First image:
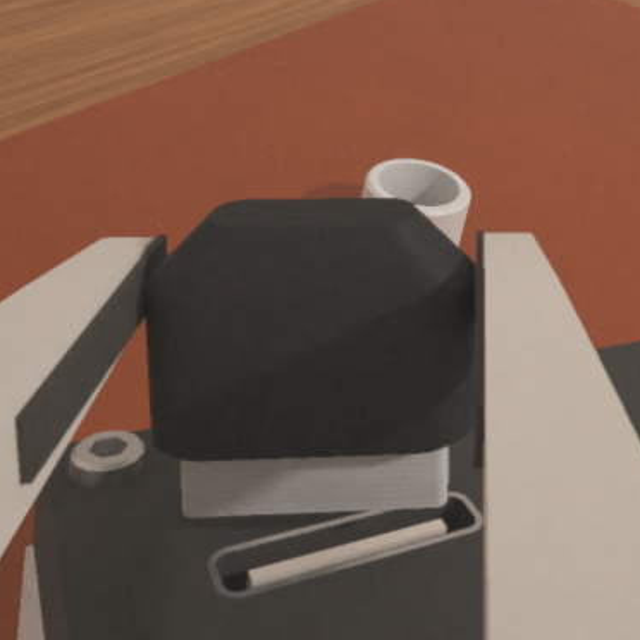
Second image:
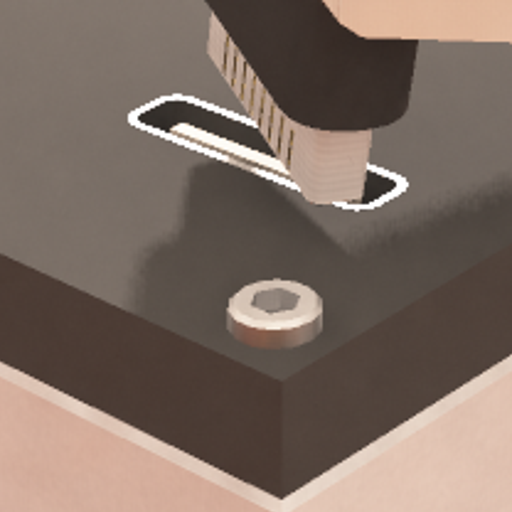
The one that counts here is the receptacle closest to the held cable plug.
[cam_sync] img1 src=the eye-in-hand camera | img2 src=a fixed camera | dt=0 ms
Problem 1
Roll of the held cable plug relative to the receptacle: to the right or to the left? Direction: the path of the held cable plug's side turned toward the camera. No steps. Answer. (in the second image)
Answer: left
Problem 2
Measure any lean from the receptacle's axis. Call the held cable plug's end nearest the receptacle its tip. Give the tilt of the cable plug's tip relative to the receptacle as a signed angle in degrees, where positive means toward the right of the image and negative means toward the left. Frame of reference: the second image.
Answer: -6°
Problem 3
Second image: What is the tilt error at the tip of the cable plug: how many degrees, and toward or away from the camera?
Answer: 5° away from the camera
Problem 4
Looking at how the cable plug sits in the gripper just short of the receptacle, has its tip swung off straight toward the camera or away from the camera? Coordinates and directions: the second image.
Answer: Its tip has swung 5° away from the camera.
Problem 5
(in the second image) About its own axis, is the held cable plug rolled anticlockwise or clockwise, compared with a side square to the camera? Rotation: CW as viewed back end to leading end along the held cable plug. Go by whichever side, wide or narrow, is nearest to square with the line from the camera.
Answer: anticlockwise
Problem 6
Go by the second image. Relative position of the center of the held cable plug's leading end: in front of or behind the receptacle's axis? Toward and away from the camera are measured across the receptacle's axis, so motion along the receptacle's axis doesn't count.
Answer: in front
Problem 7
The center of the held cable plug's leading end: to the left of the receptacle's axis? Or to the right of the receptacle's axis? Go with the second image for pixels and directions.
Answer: right
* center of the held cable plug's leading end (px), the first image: [319, 497]
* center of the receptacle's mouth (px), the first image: [353, 539]
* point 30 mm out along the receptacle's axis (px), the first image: [390, 238]
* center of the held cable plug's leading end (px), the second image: [282, 122]
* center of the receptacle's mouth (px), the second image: [263, 150]
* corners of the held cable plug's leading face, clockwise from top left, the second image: [203, 49], [256, 42], [366, 200], [309, 208]
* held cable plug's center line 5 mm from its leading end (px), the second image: [289, 66]
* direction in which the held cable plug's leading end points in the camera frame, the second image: [0.01, 0.75, 0.66]
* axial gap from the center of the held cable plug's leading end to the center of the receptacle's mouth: 4 mm
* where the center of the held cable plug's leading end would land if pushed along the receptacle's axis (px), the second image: [282, 169]
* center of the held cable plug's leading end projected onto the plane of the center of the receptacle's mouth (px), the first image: [314, 538]
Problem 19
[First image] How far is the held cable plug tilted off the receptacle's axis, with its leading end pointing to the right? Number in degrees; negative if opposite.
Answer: 7
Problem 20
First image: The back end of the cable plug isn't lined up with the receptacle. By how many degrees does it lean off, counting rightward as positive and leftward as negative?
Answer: -7°
